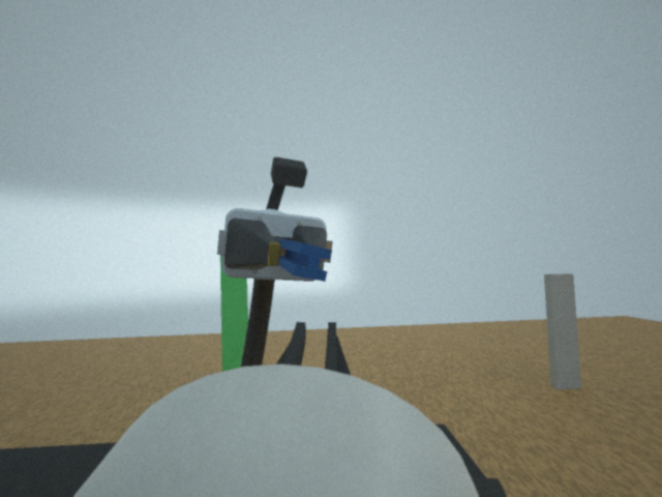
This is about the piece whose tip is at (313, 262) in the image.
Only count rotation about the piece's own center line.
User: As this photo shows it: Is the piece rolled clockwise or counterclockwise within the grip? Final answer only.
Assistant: clockwise
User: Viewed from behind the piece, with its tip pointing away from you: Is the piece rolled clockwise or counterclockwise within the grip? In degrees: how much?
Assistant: counterclockwise, 8°
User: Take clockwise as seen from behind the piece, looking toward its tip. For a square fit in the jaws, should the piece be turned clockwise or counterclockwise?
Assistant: clockwise
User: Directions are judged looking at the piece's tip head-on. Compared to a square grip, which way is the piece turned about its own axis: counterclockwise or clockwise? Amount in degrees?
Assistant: clockwise, 8°
